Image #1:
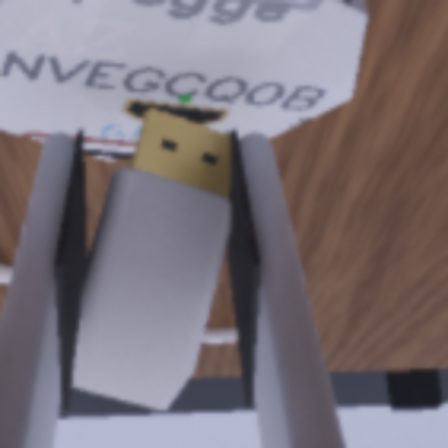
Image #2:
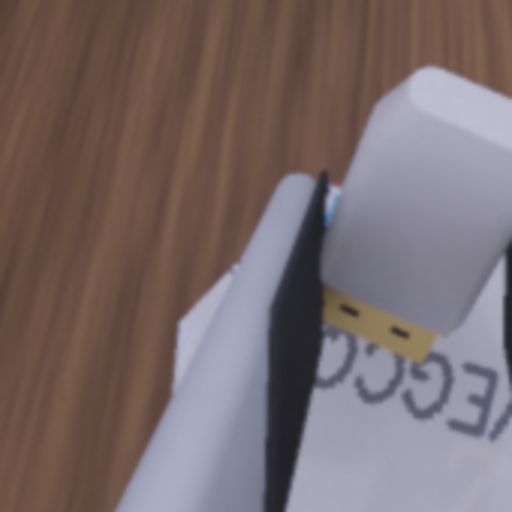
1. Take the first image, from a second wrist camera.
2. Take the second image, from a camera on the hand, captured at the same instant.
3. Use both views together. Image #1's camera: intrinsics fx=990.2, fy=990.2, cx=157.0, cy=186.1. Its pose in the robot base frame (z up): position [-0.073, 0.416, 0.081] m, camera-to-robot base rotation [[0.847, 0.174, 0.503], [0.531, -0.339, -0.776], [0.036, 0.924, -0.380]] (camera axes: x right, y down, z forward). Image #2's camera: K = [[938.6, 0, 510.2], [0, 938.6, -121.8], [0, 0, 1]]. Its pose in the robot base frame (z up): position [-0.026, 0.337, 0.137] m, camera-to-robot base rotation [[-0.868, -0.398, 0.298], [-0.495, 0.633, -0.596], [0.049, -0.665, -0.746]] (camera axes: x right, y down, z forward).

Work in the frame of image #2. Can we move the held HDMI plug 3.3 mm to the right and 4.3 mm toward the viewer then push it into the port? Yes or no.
No. That move goes the wrong way. Swing the held HDMI plug's rear end 20° to the left and 9° toward the viewer, pivoting on its leading end. Move the held HDMI plug 3.3 mm to the right and 4.3 mm away from the viewer. Then slide it straight in.
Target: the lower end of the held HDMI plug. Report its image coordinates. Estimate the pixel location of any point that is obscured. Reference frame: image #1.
(192, 125)
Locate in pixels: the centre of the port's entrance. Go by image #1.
(174, 113)
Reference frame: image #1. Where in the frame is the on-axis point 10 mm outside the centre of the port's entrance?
(177, 175)
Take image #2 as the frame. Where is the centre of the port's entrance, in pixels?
(395, 292)
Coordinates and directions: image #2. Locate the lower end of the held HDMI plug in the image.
(372, 323)
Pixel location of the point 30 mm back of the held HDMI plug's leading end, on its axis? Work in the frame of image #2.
(448, 166)
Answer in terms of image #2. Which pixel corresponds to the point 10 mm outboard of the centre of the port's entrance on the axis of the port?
(391, 264)
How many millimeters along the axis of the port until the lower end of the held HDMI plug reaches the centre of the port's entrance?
4.4 mm
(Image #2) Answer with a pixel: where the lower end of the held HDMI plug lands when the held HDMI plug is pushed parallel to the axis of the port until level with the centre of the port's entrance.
(374, 335)
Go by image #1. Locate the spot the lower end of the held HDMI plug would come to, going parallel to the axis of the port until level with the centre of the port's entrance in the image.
(190, 97)
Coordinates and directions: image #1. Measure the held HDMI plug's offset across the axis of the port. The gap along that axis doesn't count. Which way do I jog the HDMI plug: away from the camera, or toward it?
away
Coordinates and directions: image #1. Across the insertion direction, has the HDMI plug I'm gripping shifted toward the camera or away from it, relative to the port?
It has shifted toward the camera.
